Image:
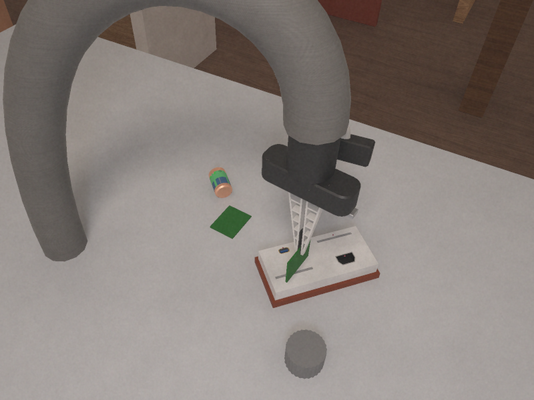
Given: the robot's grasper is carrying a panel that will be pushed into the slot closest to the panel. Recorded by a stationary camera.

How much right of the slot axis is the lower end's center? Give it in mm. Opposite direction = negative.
+3

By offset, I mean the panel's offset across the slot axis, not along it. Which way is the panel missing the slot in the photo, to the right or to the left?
It's missing it to the right.

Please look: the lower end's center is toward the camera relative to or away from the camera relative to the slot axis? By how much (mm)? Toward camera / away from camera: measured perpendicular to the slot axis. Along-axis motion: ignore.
toward, 6 mm

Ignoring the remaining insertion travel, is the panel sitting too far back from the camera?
No.

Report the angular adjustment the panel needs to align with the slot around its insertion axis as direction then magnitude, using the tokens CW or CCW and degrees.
CW 36.6

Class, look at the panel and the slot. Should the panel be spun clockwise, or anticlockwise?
clockwise
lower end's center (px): (297, 268)
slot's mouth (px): (294, 272)
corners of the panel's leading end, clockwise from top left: (306, 255), (308, 255), (286, 282), (285, 282)
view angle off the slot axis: 35.0 degrees
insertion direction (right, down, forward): [-0.03, 0.69, 0.73]
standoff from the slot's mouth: 18 mm
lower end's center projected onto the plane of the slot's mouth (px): (296, 276)
